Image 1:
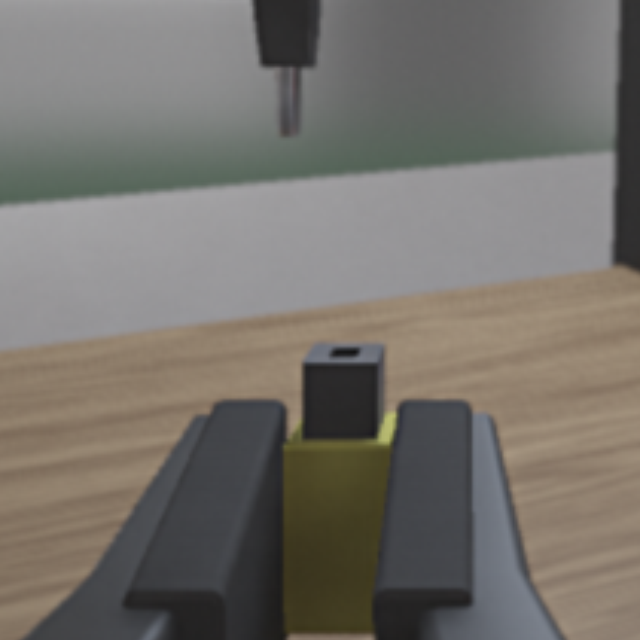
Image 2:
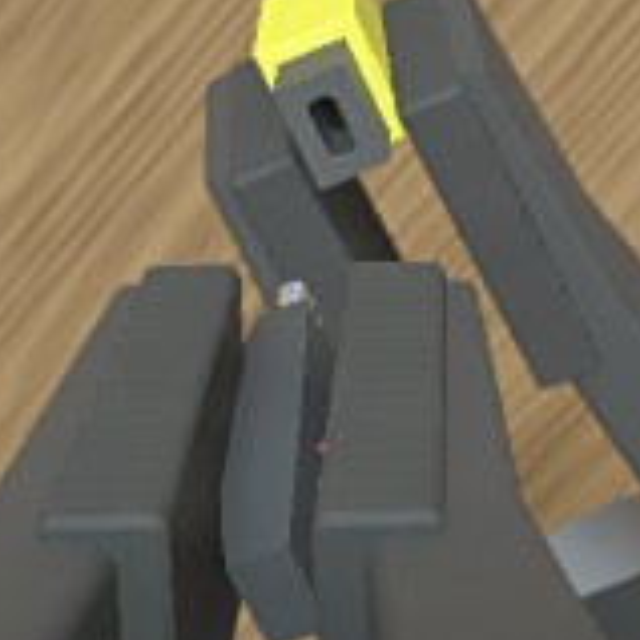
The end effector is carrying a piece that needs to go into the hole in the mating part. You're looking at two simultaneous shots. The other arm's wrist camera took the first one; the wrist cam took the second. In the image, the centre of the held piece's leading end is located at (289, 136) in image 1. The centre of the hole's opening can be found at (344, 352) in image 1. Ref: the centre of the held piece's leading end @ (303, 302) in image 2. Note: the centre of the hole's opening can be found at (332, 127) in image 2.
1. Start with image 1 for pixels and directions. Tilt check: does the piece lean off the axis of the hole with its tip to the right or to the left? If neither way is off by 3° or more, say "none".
none
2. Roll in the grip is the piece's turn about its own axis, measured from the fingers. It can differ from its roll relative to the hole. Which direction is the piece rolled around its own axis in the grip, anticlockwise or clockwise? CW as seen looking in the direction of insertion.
Anticlockwise
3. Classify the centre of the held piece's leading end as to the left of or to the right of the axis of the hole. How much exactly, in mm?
Left, 4.8 mm
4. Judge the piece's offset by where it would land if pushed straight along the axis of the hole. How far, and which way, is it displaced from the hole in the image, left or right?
4.8 mm left
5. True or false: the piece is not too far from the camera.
True
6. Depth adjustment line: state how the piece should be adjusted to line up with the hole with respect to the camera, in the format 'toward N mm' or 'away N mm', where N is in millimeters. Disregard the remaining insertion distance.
away 4.5 mm
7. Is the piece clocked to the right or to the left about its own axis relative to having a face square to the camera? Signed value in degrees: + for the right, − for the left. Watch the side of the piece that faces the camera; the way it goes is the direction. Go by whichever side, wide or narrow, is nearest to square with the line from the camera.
-8
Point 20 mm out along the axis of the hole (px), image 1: (343, 133)
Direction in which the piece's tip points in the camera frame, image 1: [0.01, 1.00, 0.05]
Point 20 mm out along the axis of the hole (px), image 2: (326, 228)
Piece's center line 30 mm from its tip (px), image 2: (283, 536)
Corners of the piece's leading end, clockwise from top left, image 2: (285, 285), (301, 279), (320, 319), (304, 325)
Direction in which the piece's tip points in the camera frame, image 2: [-0.02, -0.31, 0.95]
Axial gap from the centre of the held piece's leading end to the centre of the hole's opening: 19.9 mm
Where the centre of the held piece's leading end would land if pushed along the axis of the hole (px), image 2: (310, 194)
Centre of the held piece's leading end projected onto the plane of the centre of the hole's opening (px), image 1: (291, 362)
